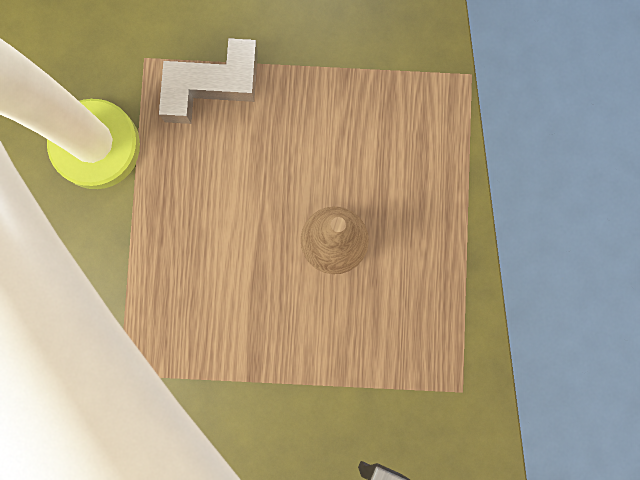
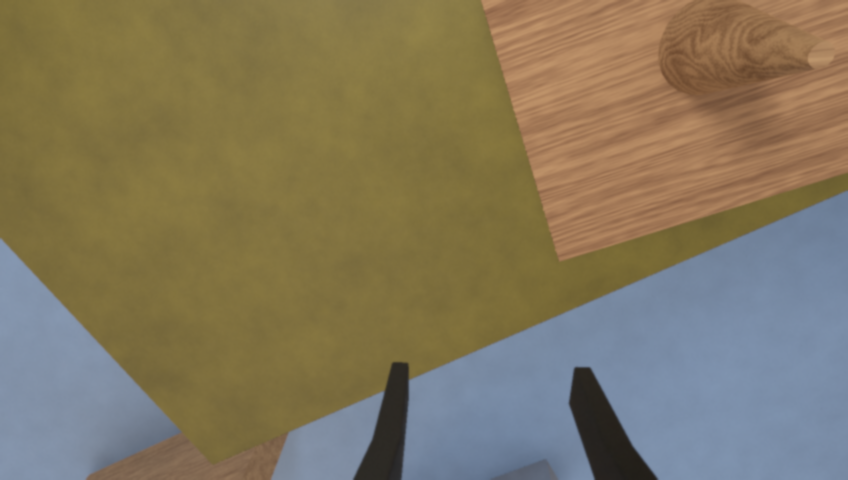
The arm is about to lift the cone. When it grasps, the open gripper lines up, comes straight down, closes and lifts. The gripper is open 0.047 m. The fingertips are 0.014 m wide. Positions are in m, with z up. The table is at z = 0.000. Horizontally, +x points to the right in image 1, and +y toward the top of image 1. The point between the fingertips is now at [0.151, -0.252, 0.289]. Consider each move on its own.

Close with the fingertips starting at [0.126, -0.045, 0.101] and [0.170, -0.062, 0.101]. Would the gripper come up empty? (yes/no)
no

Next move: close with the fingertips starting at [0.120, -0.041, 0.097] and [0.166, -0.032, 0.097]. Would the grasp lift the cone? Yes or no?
No

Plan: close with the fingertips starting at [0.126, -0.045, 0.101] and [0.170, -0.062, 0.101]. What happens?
It's held firmly, and lifts cleanly.

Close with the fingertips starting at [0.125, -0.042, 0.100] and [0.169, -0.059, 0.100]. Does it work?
Yes

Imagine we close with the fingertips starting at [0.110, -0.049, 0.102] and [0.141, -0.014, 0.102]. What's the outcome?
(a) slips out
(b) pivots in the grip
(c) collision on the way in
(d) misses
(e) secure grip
d

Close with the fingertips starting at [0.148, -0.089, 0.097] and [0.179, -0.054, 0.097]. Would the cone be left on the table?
Yes

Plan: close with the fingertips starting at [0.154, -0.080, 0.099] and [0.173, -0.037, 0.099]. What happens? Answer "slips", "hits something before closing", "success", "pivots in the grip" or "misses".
slips

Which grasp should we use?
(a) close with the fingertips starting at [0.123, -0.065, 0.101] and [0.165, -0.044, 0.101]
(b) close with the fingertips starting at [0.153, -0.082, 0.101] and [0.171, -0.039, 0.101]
(a)

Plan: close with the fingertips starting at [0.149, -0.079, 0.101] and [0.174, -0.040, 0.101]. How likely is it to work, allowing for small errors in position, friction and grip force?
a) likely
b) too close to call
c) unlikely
c
